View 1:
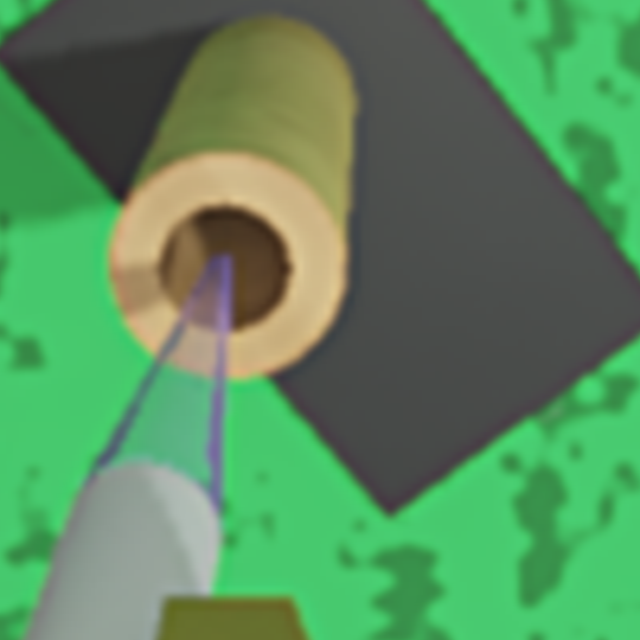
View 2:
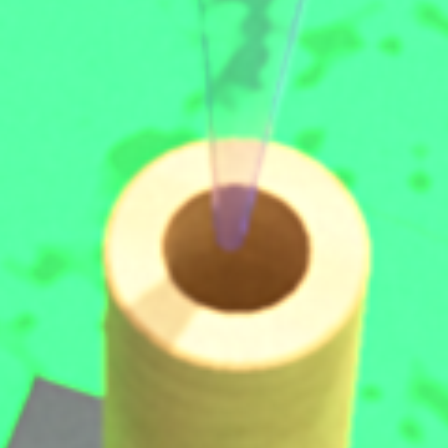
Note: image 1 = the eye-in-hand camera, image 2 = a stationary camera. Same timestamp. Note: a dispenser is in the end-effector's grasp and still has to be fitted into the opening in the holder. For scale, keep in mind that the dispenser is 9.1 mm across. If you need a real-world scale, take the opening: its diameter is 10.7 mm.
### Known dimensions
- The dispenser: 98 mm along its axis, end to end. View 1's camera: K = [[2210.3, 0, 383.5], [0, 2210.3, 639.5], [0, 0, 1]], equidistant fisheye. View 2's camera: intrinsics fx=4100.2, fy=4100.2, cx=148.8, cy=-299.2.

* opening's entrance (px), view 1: (225,268)
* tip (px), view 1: (220,266)
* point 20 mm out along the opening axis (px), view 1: (206,345)
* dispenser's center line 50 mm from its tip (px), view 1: (136,554)
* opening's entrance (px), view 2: (236,248)
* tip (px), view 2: (229,238)
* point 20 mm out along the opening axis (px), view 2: (245,95)
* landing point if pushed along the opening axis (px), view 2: (229,246)
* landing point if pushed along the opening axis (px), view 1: (221,262)
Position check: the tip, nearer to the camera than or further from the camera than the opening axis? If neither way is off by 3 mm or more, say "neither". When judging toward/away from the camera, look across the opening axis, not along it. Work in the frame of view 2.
neither
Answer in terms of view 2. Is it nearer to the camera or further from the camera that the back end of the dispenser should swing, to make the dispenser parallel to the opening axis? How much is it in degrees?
further, 3.9°
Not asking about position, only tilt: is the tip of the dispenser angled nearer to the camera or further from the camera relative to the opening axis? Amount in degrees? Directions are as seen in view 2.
further, 3.9°
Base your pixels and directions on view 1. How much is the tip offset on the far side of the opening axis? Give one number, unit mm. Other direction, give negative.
0
